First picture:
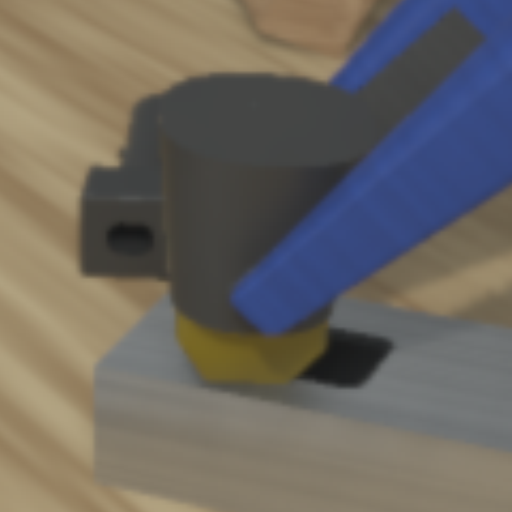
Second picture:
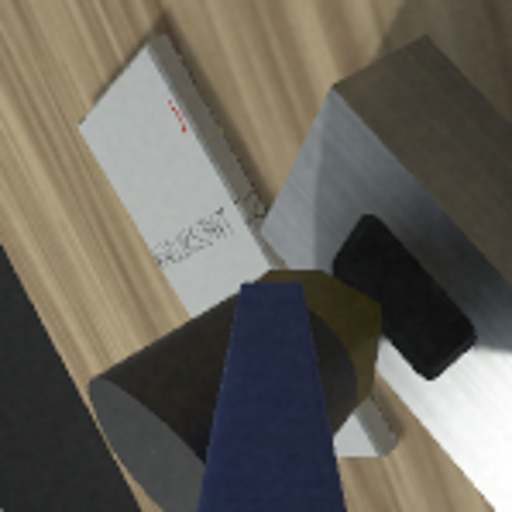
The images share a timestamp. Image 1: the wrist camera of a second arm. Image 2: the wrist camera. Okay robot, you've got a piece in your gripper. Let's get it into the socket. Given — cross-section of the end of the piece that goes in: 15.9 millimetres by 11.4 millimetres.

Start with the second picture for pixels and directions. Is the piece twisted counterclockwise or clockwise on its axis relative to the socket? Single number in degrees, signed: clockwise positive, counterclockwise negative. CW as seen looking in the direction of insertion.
-25

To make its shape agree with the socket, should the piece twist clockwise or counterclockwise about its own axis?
clockwise

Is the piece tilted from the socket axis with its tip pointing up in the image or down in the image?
up

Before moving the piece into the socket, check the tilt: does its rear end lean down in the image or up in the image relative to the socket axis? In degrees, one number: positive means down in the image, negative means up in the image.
5

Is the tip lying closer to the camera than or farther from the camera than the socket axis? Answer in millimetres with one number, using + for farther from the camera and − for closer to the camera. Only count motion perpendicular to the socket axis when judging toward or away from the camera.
8
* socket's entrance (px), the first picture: (302, 350)
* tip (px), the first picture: (244, 366)
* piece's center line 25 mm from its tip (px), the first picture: (263, 160)
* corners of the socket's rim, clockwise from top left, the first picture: (252, 315), (389, 342), (354, 386), (213, 358)
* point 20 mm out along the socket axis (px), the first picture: (307, 183)
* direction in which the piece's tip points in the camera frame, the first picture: [-0.04, 0.90, 0.44]
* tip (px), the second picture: (349, 306)
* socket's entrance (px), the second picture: (399, 300)
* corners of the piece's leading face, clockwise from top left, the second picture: (318, 267), (381, 305), (380, 344), (320, 307)
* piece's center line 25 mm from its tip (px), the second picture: (197, 440)
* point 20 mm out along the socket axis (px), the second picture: (268, 397)
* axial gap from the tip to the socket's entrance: 1 mm
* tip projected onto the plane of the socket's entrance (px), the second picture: (352, 303)
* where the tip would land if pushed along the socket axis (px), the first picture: (243, 371)

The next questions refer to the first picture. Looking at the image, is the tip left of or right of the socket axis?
left

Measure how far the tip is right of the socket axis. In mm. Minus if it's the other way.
-6
